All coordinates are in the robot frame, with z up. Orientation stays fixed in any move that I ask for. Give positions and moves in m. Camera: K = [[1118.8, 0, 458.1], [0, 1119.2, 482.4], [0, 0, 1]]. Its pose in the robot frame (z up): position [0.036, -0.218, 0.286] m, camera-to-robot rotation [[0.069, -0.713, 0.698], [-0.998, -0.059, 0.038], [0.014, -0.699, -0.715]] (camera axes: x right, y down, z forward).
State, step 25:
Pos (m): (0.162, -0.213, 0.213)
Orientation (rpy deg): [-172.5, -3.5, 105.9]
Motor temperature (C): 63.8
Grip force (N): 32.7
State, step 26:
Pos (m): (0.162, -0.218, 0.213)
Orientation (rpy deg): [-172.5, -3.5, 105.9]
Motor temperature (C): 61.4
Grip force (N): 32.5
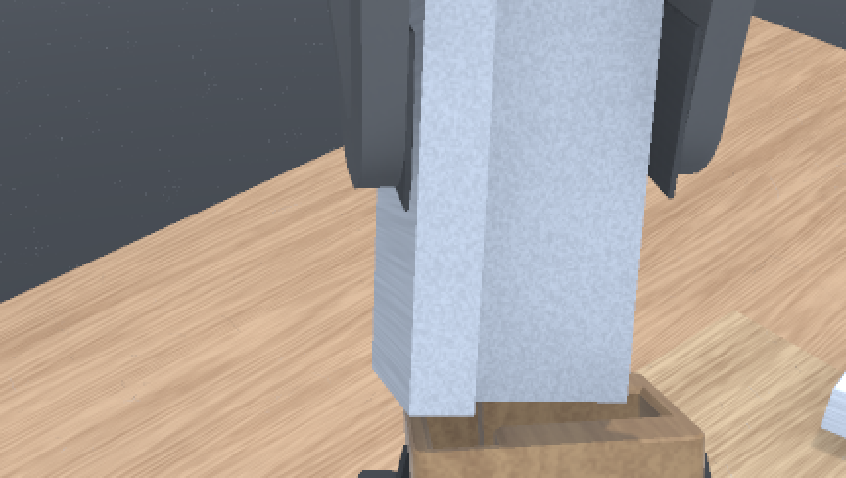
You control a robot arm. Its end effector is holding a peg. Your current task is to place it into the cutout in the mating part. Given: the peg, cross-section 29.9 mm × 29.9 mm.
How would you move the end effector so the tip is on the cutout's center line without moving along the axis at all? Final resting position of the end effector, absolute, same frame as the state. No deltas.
(0.162, -0.223, 0.213)
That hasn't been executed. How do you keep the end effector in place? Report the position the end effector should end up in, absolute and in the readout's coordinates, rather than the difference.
(0.162, -0.218, 0.213)
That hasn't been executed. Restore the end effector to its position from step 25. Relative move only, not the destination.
(0.000, 0.005, 0.000)
